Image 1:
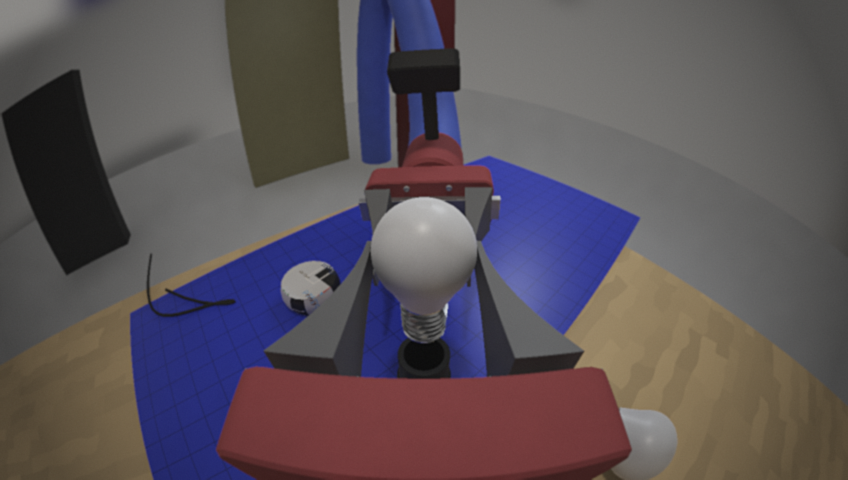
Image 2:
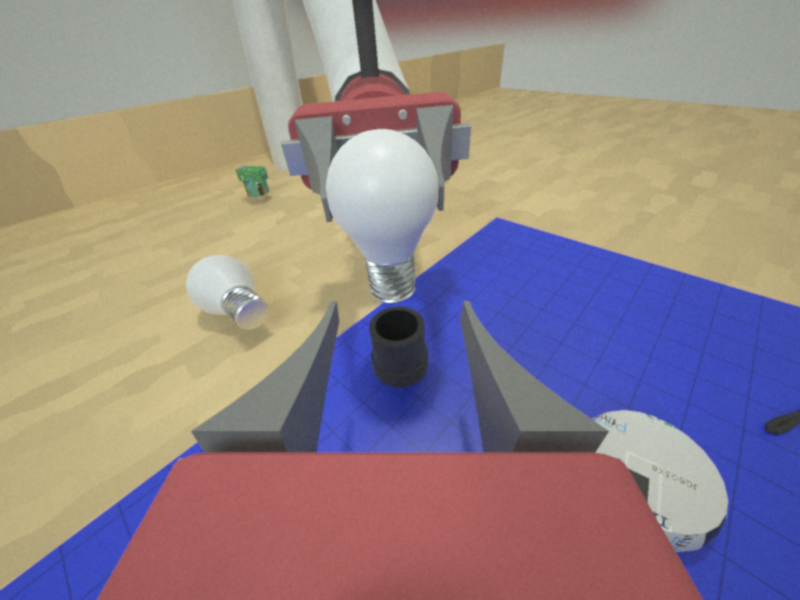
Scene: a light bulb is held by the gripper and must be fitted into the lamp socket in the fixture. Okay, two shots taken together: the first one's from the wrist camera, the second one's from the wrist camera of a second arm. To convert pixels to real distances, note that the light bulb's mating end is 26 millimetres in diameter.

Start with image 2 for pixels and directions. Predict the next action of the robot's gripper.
It's lined up and straight, so slide it straight in.
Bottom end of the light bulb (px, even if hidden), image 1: [423, 326]
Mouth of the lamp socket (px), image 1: [423, 353]
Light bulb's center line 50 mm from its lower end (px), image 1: [423, 261]
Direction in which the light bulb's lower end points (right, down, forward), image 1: [0.00, 0.82, 0.58]
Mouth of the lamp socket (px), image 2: [396, 324]
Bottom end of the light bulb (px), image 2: [393, 289]
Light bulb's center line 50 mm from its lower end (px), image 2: [384, 205]
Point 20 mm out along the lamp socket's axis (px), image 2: [394, 300]
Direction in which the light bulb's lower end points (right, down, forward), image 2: [0.07, 0.75, 0.66]
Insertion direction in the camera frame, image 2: [0.07, 0.75, 0.66]
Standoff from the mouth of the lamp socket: 28.4 mm
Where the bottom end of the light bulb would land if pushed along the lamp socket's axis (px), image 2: [396, 324]
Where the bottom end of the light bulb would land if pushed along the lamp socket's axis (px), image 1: [423, 353]
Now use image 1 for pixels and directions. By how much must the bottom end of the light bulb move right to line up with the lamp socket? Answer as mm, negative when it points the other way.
0.0
